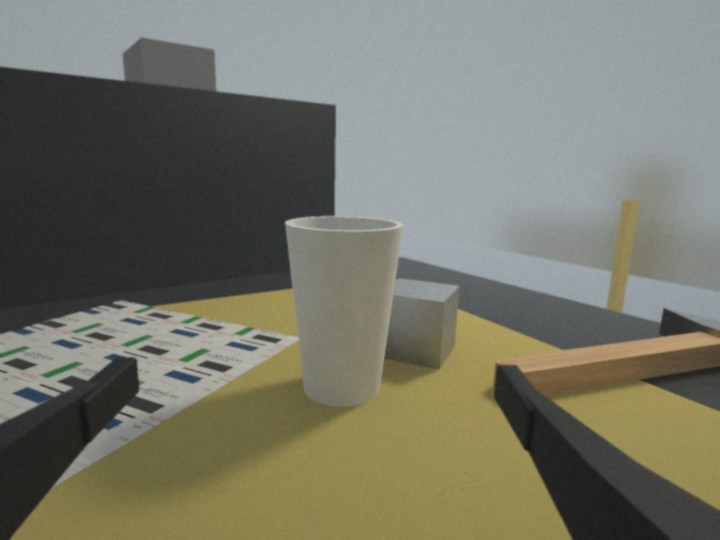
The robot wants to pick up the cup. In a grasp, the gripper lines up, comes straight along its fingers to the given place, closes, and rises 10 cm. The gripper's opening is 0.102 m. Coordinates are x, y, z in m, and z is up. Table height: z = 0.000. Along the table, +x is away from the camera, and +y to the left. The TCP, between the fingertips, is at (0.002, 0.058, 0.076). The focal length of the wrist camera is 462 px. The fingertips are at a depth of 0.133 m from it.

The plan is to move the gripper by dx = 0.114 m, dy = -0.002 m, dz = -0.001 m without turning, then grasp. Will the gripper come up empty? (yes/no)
yes
